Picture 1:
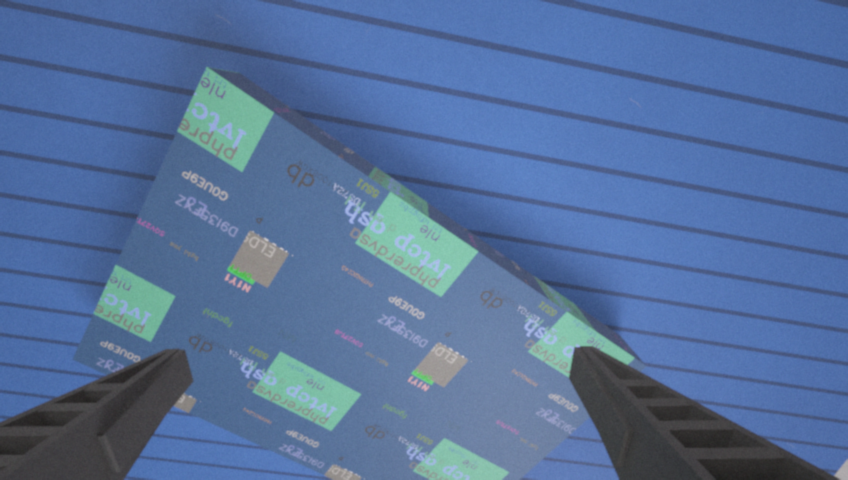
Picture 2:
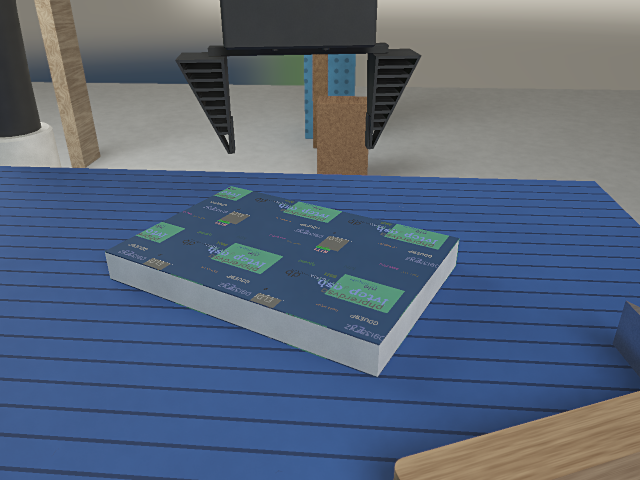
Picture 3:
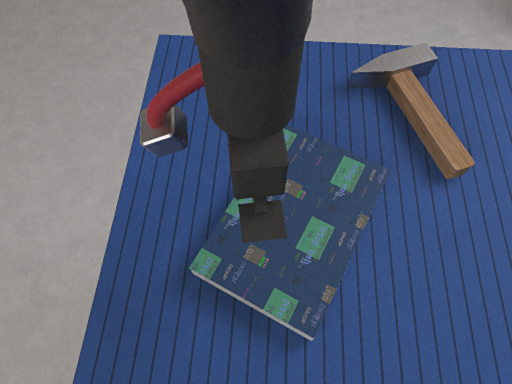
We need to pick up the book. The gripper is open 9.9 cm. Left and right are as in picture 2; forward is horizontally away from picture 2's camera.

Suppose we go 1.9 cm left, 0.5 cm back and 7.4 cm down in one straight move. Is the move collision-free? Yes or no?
No
